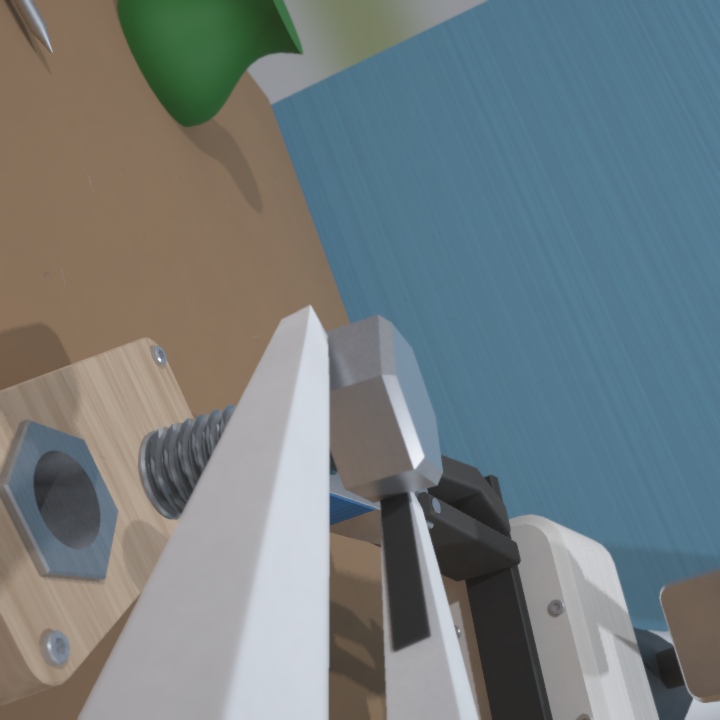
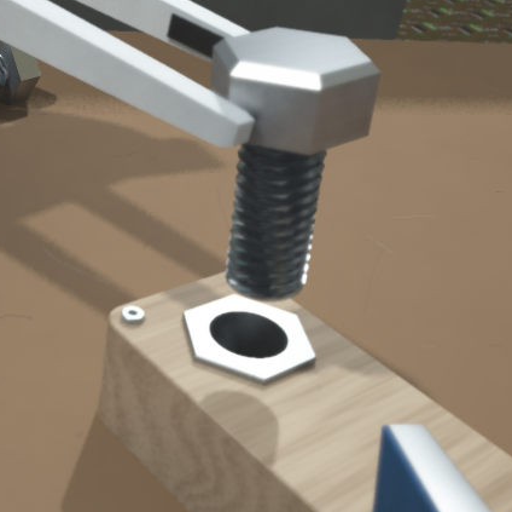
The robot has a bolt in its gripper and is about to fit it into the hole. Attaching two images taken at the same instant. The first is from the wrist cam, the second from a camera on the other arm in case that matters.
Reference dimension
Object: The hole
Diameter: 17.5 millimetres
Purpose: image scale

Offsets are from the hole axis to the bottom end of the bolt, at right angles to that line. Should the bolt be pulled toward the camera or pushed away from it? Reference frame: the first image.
pulled
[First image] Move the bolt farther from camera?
No
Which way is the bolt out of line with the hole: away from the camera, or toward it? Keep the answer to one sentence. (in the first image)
It is out of line away from the camera.
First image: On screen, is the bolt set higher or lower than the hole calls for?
lower
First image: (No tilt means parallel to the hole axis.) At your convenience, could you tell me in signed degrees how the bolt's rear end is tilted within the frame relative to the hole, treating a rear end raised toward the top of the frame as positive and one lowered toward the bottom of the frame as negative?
-5°
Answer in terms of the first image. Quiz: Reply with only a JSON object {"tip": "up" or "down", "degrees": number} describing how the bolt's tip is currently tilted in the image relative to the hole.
{"tip": "up", "degrees": 5}
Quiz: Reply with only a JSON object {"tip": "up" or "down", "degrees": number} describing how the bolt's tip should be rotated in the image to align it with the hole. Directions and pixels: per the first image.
{"tip": "down", "degrees": 5}
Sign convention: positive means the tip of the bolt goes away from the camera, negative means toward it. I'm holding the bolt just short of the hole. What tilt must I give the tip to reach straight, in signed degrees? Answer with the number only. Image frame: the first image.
-3
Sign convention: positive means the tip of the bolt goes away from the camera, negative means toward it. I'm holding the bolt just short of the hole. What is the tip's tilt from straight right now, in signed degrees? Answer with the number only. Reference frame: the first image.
3
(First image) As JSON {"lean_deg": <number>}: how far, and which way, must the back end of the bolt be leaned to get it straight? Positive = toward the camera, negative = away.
{"lean_deg": -3}
